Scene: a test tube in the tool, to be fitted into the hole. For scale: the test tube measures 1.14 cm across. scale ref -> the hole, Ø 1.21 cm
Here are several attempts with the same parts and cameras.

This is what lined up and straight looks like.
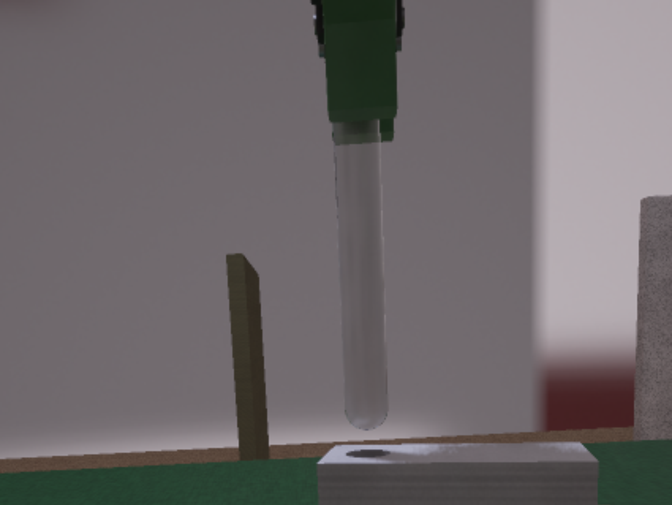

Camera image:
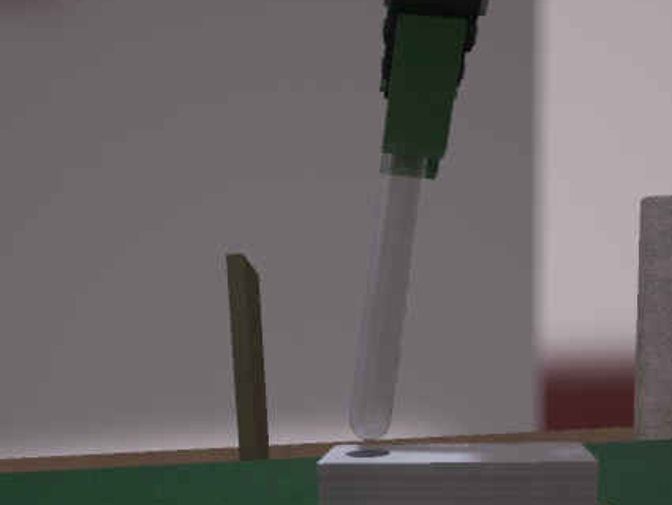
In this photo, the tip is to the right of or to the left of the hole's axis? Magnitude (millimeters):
left, 0.1 mm

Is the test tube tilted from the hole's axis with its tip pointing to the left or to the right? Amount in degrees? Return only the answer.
left, 10°
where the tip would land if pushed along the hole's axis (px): [367, 446]

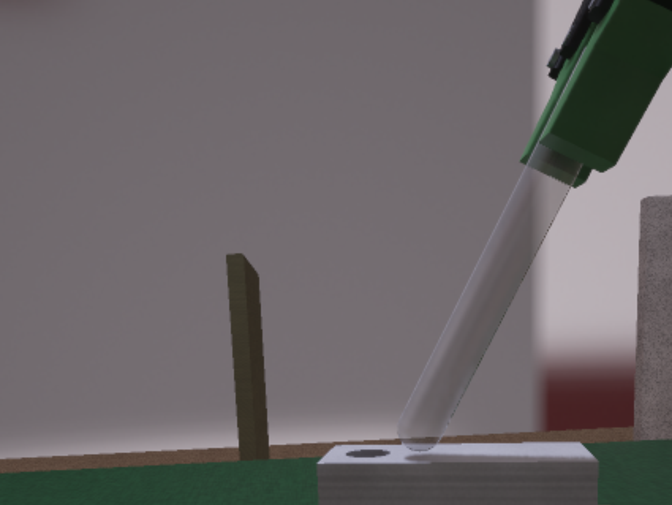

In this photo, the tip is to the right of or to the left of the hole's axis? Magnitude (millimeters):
right, 10.9 mm

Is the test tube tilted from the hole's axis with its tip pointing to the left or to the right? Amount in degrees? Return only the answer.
left, 28°
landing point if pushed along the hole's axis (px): [410, 457]

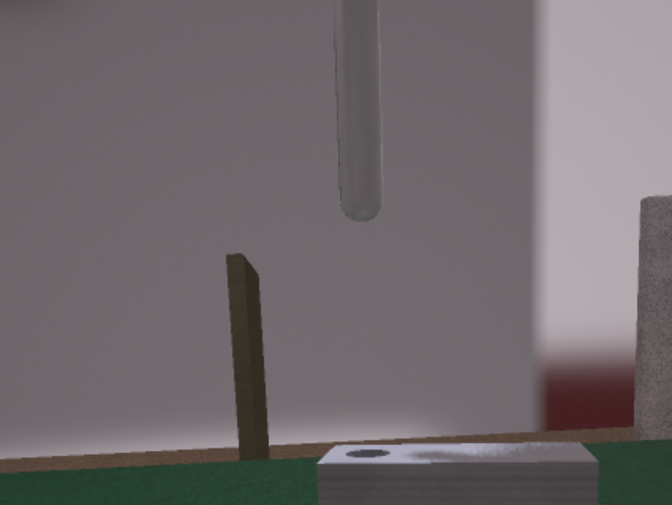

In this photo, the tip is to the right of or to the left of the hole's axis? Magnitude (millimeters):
right, 0.6 mm

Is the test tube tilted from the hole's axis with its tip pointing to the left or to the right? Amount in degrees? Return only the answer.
0°
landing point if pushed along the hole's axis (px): [370, 448]

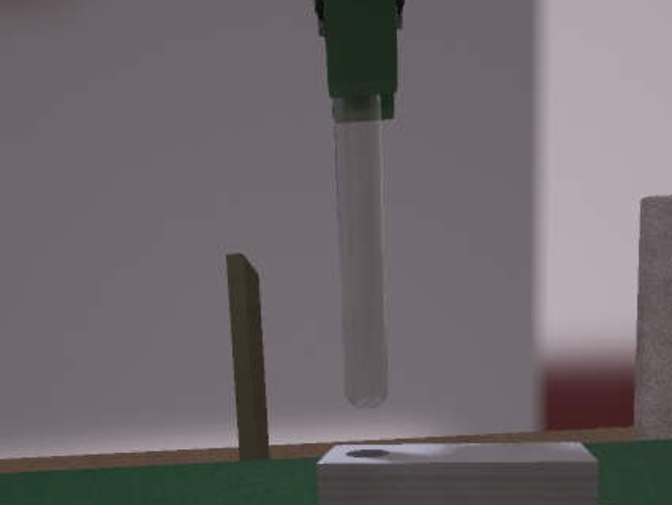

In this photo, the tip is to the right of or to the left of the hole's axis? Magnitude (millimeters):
right, 0.1 mm

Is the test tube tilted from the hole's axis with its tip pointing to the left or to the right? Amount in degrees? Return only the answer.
0°
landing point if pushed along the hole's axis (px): [368, 453]
